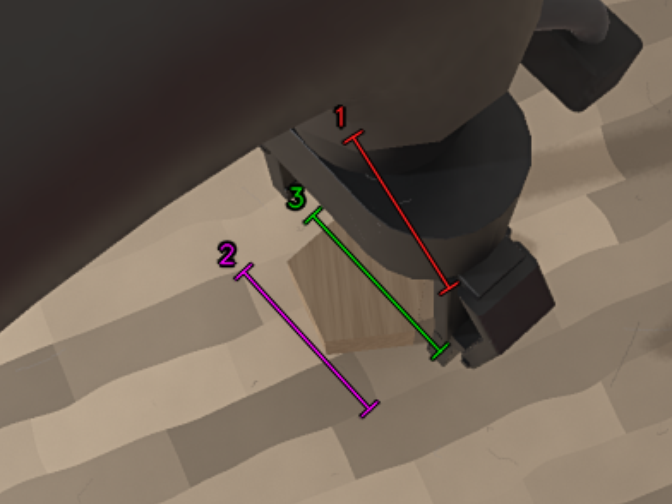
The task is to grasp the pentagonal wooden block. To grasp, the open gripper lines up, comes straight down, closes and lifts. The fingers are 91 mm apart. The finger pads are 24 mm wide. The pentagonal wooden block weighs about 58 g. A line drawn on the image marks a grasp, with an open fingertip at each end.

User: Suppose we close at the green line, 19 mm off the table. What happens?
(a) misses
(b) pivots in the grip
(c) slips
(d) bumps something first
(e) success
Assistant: e
